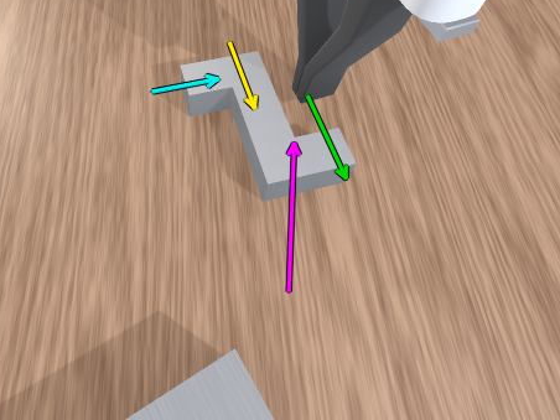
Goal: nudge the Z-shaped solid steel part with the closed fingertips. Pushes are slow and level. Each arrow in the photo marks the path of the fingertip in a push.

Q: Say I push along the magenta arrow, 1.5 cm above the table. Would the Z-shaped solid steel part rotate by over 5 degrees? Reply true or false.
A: true
